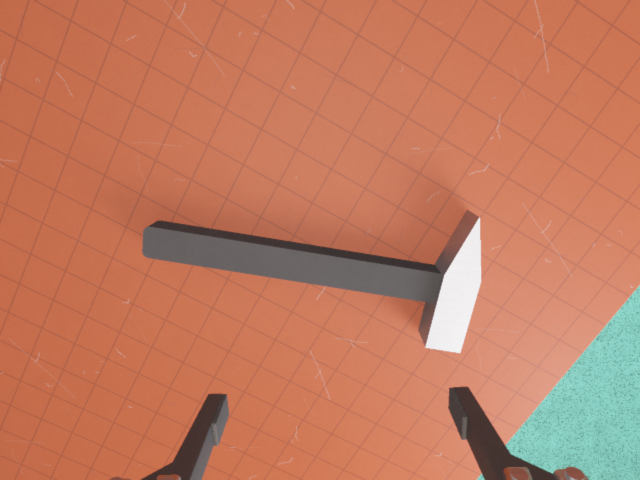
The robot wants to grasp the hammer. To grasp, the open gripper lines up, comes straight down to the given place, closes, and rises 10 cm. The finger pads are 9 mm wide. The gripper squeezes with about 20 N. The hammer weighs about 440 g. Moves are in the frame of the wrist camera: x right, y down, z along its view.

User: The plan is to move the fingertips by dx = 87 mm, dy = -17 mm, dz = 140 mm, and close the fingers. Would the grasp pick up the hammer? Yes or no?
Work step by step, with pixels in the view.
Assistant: Open fingertips: (390, 304) and (508, 300)
Their height above the table: 12 mm
Way in: clear.
The fingers overlap it by 14 mm from their tips.
Width at the pads: 27 mm
Once gripped, the pads press on it about 10° from head-on.
Weight: about 440 g
Center of mass: (432, 288), 14 mm horizontally from the middle of where it's gripped
The pads can hold that.
Answer: Yes
